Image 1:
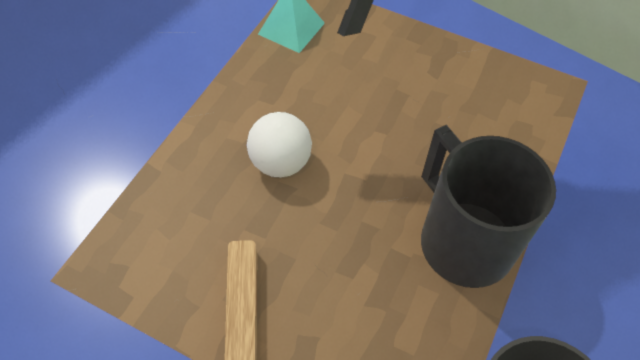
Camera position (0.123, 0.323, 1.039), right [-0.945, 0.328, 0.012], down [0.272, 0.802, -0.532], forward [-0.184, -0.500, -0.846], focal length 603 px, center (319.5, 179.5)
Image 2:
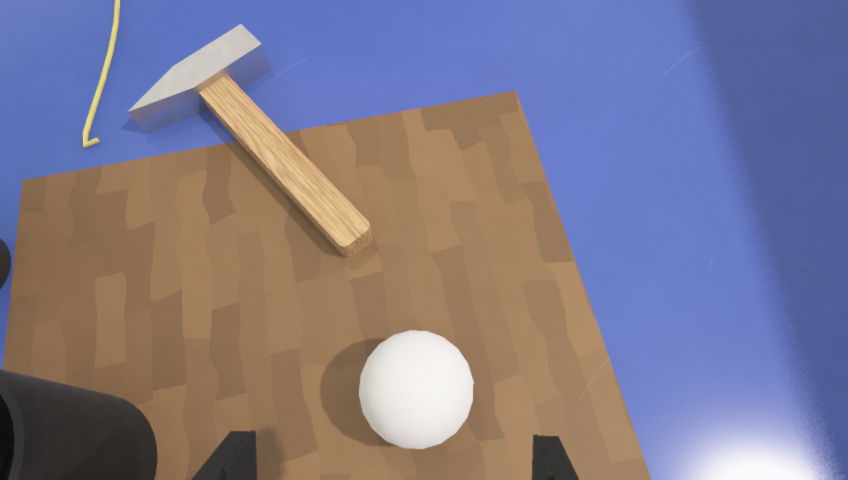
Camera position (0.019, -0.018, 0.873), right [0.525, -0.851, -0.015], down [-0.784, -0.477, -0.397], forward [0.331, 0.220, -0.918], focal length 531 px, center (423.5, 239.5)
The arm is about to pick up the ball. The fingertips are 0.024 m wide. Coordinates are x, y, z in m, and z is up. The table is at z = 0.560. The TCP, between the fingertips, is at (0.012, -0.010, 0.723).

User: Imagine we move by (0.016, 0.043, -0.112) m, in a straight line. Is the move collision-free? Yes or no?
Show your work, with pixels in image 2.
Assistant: Path of the gripper's tip: (393, 475) to (352, 390)
Height above the table: 0.163 m to 0.051 m
After 0.113 m, a finger hits the ball at (430, 417).
Answer: No

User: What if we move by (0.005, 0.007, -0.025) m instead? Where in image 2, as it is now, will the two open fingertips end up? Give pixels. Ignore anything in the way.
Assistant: (272, 444) and (503, 448)

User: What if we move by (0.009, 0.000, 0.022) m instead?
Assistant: (252, 438) and (565, 443)

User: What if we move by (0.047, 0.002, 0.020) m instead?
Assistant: (344, 297) and (624, 300)

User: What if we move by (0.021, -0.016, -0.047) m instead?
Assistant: (371, 442) and (576, 445)

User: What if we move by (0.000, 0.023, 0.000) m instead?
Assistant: (189, 425) and (452, 429)

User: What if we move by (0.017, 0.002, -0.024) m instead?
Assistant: (309, 418) and (537, 422)
